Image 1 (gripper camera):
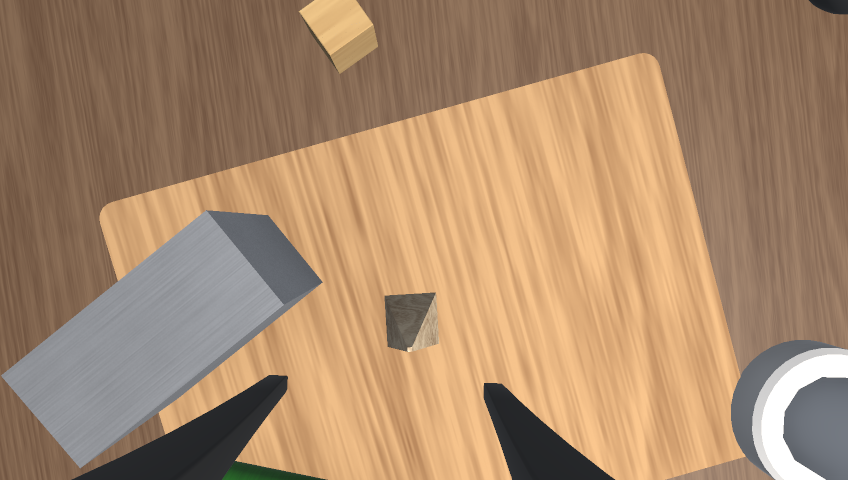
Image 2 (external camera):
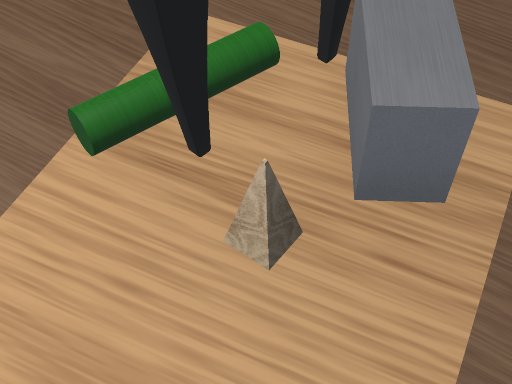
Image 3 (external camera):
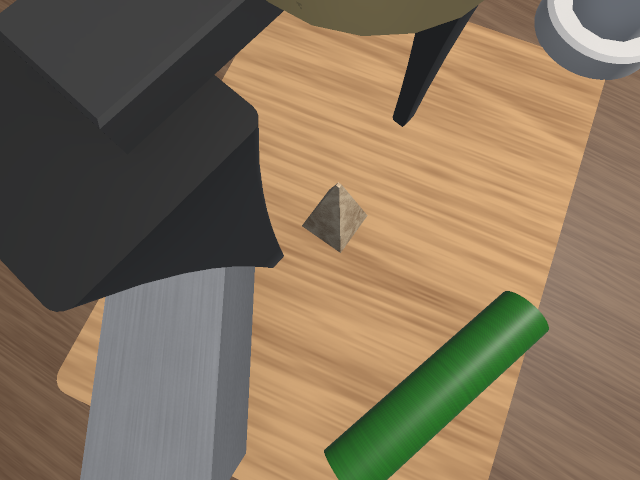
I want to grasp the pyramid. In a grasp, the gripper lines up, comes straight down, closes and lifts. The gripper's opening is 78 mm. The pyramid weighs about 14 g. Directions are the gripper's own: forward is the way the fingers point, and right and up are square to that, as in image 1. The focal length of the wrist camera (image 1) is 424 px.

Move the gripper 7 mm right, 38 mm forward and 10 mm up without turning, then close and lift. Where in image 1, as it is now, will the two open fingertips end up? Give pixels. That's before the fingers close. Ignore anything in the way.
[325, 334] and [485, 340]

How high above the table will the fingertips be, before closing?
54 mm

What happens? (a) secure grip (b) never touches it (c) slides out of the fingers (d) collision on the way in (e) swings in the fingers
a

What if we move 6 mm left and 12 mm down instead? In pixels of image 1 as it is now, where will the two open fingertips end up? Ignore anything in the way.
[271, 413] and [467, 420]

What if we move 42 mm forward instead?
[313, 351] and [470, 357]

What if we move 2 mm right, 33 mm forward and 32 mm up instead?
[315, 290] and [480, 297]

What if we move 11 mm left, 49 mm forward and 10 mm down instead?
[293, 366] and [446, 371]

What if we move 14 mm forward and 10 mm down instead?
[296, 394] and [477, 400]

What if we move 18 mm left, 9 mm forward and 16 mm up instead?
[253, 335] and [440, 342]

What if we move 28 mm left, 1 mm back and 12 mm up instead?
[217, 350] and [415, 358]

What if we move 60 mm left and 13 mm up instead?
[135, 343] and [333, 350]
